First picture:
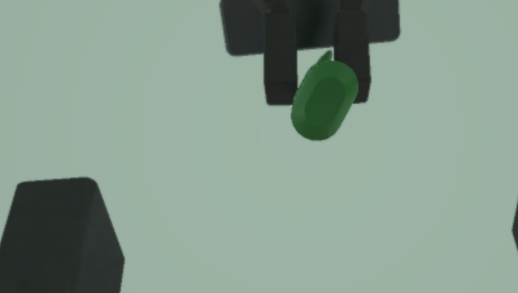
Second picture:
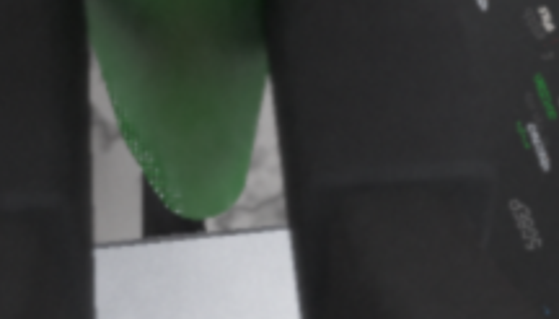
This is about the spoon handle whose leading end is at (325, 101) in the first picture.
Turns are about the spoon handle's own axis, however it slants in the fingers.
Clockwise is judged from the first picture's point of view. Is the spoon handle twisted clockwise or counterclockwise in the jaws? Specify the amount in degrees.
Clockwise, 30 deg
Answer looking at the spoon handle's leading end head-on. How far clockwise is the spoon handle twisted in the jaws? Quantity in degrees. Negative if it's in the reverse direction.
30
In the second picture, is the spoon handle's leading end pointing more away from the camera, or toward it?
Away
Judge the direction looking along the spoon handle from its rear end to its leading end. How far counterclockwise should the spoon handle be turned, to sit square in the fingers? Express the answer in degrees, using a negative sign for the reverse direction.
-30
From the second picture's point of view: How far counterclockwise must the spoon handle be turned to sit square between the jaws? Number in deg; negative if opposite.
-30
